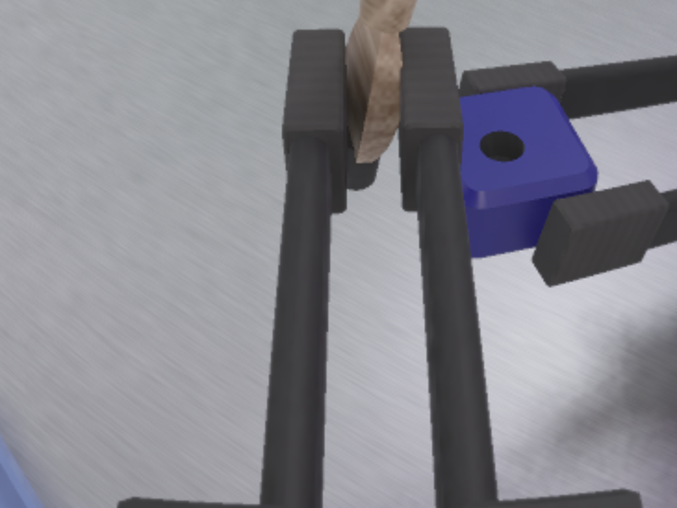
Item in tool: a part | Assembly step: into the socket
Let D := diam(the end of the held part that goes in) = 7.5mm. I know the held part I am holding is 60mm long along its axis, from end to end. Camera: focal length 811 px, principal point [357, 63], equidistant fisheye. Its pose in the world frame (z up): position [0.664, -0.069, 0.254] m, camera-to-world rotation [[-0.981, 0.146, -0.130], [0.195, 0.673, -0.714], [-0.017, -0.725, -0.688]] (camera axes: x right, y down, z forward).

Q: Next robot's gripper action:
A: Tilt the part's rear end 9 degrees left and 3 degrees away from the camera, pivoting on its tip. Shift the part 26 mm right and 16 mm away from the camera. Then push it straight in.
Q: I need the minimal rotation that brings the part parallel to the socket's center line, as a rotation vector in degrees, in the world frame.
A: [5, 8, 1]
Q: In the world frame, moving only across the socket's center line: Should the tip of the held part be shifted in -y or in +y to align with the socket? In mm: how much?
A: 7 mm -y
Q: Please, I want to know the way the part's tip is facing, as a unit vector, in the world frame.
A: [0.16, 0.02, -0.99]
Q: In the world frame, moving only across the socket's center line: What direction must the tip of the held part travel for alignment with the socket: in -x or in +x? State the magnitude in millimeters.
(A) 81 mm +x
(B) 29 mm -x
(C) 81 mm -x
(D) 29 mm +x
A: B
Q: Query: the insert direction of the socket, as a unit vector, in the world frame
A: [0.01, 0.12, -0.99]
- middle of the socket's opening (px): [502, 146]
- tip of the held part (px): [353, 174]
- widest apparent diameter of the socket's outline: 45 px
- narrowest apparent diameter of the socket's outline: 31 px
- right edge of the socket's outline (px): [524, 146]
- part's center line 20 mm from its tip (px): [370, 86]
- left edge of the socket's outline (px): [479, 145]
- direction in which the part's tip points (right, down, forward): [-0.13, 0.75, 0.64]
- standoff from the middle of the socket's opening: 6 mm
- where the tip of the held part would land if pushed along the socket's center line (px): [354, 200]
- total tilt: 10 degrees
